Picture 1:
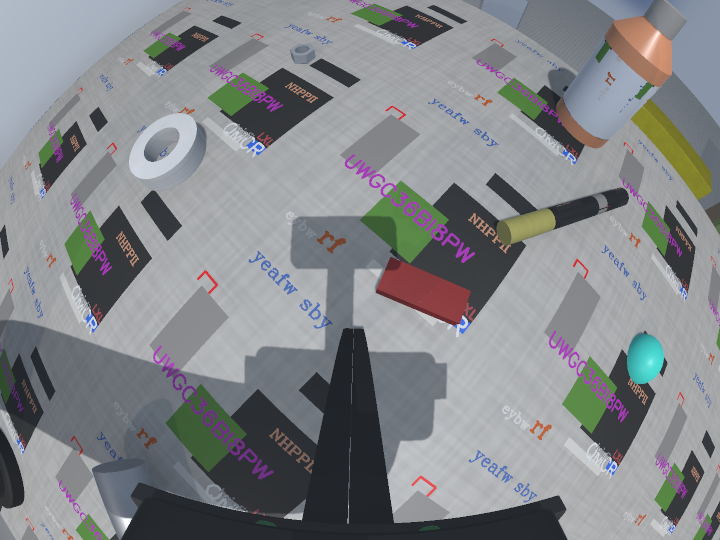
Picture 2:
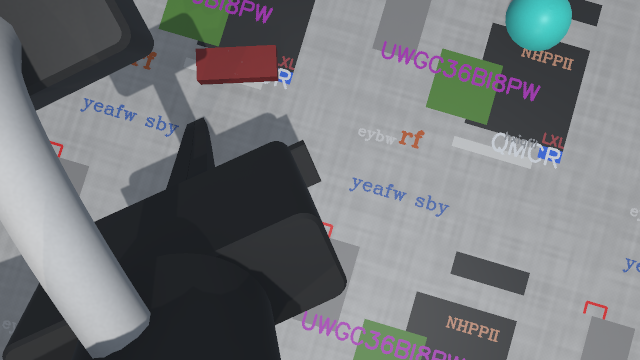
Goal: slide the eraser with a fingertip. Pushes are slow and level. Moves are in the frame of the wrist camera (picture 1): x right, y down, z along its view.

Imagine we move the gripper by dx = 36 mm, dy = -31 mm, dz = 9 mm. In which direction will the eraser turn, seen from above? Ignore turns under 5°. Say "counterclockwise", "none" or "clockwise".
clockwise

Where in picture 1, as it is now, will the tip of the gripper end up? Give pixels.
(417, 275)
